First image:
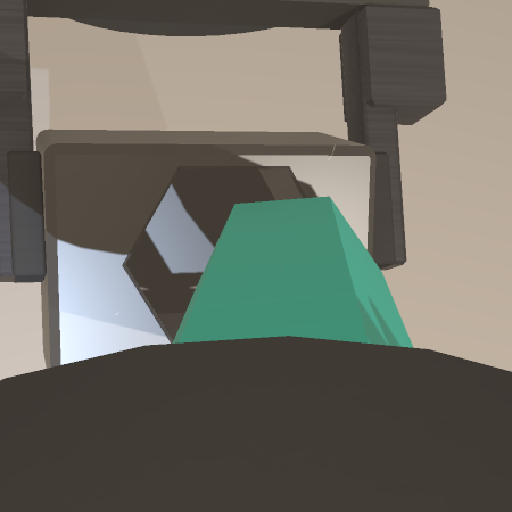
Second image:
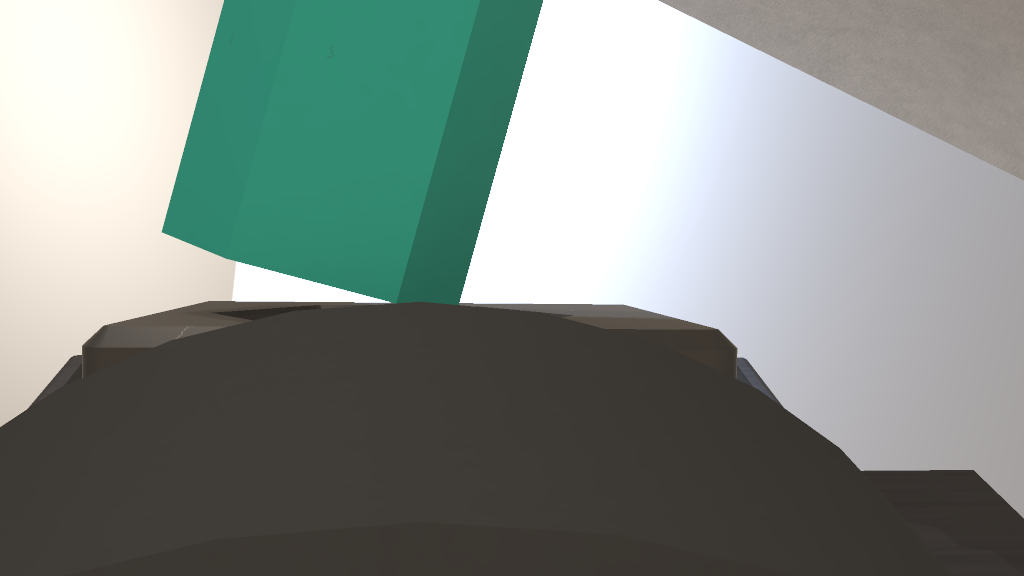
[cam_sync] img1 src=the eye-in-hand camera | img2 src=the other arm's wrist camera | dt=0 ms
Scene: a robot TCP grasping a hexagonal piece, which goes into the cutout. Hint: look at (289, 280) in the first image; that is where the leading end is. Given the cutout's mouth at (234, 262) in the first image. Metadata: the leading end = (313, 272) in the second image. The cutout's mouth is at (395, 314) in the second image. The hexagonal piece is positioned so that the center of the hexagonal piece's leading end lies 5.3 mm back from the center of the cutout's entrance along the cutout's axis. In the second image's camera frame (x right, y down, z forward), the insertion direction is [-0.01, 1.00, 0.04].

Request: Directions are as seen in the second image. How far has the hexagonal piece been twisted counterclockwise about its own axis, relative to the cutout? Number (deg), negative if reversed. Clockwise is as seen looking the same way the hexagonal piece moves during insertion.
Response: 6.0
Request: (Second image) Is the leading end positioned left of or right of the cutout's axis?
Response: Left
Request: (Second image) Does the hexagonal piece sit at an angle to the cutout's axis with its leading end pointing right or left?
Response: Left
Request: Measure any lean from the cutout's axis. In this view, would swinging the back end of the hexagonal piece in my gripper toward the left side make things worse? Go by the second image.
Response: No
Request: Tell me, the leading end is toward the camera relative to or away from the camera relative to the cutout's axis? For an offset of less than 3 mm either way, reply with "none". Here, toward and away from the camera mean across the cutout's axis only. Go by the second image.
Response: Away
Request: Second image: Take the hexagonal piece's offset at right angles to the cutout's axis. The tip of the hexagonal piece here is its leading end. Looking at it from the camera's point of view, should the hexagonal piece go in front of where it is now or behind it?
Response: front
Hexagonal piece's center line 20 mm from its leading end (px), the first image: (289, 299)
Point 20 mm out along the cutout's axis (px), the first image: (254, 280)
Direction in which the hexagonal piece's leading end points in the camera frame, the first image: [-0.07, -0.22, 0.97]
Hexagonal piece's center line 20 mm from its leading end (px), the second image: (352, 130)
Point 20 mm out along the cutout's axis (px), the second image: (396, 164)
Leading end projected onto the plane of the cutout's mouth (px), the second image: (313, 311)
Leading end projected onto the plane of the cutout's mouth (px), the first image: (283, 275)
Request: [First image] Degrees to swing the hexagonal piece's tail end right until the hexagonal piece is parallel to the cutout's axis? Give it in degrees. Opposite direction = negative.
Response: 14.8
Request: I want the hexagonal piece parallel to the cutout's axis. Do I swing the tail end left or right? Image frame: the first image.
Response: Right
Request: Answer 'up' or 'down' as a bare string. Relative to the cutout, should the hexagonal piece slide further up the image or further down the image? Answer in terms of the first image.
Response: up
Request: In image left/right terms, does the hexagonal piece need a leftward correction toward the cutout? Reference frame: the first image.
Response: Yes
